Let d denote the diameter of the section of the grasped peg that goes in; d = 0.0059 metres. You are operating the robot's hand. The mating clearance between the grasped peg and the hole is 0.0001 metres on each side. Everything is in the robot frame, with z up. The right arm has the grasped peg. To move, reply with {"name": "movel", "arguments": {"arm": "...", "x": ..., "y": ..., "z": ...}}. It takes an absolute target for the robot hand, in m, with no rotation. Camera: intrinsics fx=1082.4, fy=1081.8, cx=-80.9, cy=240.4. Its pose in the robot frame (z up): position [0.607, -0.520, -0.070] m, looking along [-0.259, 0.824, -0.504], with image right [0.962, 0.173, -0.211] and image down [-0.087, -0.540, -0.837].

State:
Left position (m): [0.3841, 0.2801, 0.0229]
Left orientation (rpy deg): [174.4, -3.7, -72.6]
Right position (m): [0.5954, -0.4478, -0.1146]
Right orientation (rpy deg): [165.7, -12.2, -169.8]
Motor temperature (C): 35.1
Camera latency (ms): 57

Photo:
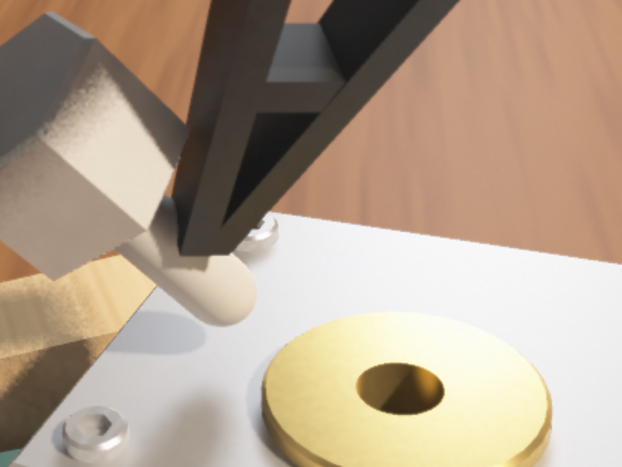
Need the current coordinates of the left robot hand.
[0.3841, 0.2801, 0.0229]
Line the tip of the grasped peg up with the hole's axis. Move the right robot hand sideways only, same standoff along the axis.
{"name": "movel", "arguments": {"arm": "right", "x": 0.6063, "y": -0.4565, "z": -0.1146}}
